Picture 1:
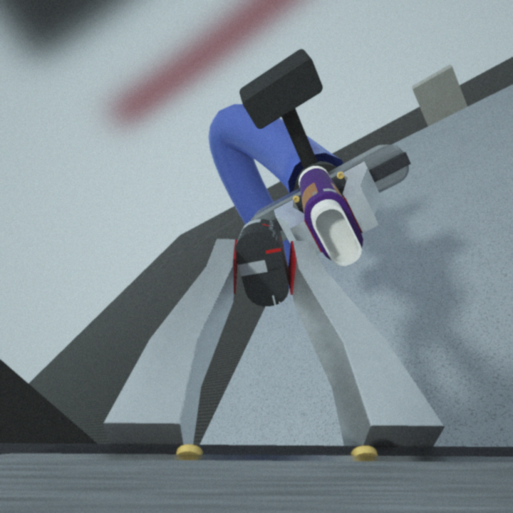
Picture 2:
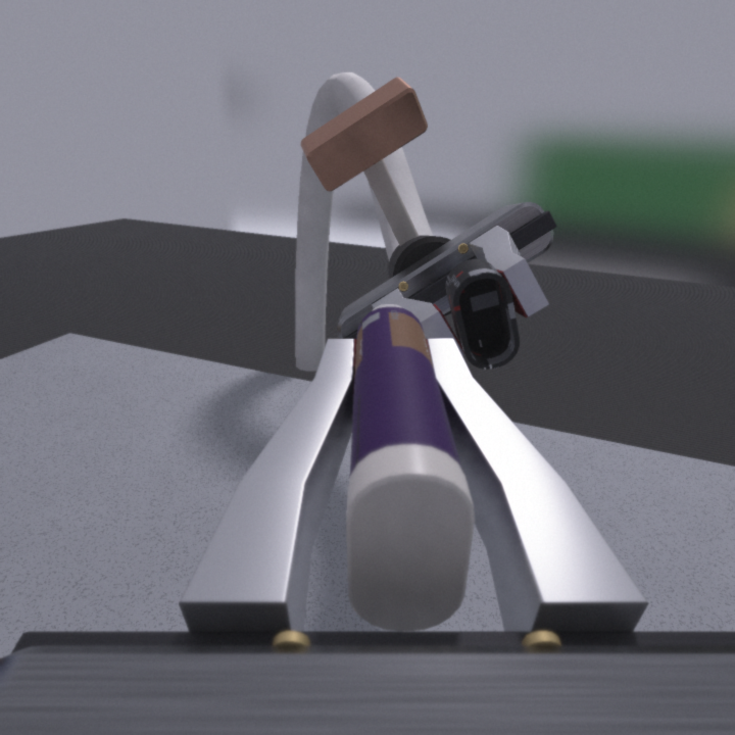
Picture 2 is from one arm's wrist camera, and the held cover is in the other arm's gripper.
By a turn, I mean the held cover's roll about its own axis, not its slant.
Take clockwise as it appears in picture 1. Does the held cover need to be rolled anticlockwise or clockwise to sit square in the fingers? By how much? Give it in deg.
Clockwise, 15 degrees
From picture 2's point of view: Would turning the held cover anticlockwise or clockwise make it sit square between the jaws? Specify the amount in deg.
Anticlockwise, 15 degrees
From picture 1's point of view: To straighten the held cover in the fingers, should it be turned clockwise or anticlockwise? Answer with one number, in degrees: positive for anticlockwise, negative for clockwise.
-15
